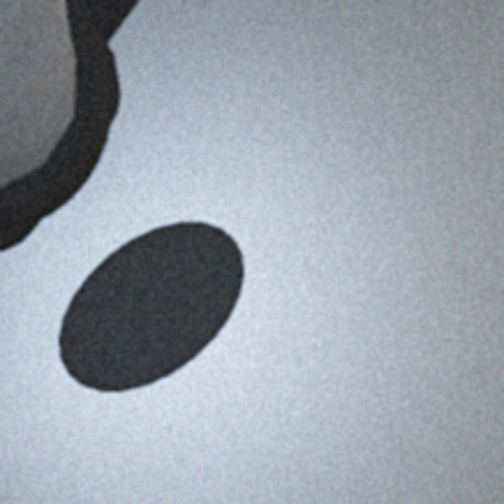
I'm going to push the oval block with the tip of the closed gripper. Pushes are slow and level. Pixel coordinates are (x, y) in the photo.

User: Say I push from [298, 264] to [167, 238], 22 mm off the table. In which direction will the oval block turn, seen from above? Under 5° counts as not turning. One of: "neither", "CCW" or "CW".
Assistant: CCW
